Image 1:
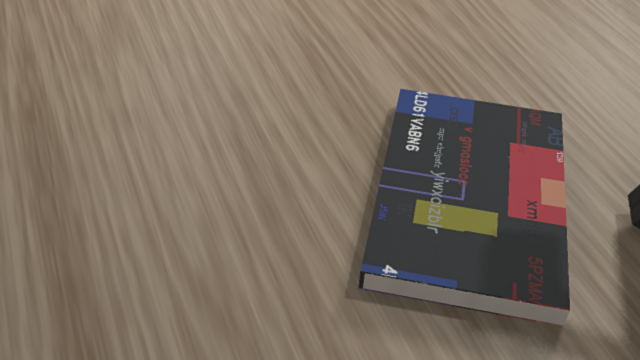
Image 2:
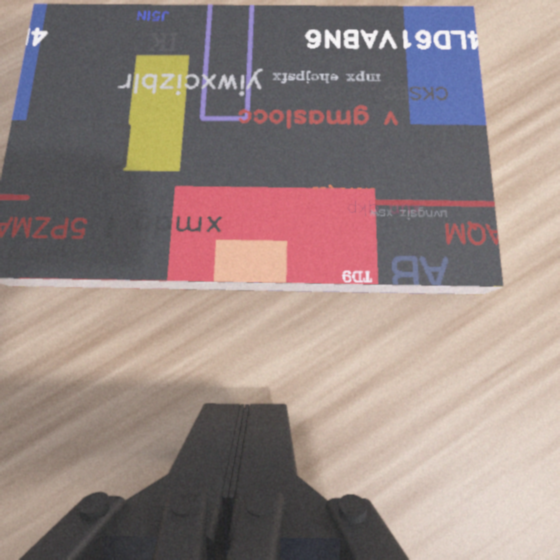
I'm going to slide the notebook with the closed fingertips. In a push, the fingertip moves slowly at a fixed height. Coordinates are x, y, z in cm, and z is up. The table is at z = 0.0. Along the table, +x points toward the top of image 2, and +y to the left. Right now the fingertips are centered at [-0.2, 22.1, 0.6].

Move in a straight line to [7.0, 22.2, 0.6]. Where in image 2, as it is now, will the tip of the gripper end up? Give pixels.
[247, 180]

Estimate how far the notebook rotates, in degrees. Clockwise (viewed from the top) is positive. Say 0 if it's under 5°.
0
